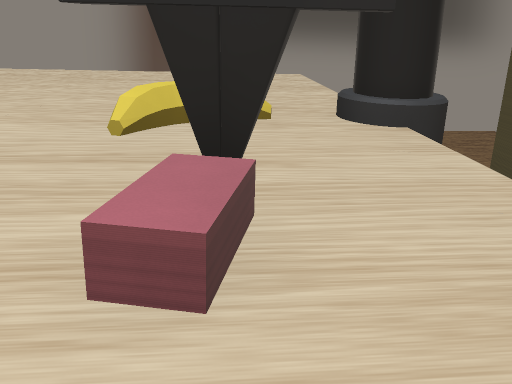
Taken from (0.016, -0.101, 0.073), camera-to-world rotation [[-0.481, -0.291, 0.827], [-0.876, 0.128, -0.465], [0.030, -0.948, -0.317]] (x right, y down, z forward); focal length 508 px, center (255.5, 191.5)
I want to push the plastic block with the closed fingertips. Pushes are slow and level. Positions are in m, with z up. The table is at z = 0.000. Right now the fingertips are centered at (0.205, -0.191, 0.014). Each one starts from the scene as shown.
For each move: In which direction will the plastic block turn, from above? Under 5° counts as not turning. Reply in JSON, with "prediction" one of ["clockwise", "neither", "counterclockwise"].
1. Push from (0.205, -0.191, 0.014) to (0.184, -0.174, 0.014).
{"prediction": "neither"}
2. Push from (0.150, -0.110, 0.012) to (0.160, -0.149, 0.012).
{"prediction": "counterclockwise"}
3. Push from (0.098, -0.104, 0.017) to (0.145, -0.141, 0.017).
{"prediction": "neither"}
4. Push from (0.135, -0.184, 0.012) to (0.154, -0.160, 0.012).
{"prediction": "clockwise"}
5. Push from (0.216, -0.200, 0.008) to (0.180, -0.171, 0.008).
{"prediction": "neither"}
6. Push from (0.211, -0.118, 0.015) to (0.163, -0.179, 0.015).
{"prediction": "clockwise"}
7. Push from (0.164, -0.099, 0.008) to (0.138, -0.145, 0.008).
{"prediction": "counterclockwise"}
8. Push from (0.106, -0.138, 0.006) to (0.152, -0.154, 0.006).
{"prediction": "neither"}
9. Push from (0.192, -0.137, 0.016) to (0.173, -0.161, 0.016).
{"prediction": "clockwise"}
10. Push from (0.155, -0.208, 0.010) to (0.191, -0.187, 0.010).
{"prediction": "counterclockwise"}
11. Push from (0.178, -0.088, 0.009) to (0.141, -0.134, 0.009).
{"prediction": "counterclockwise"}
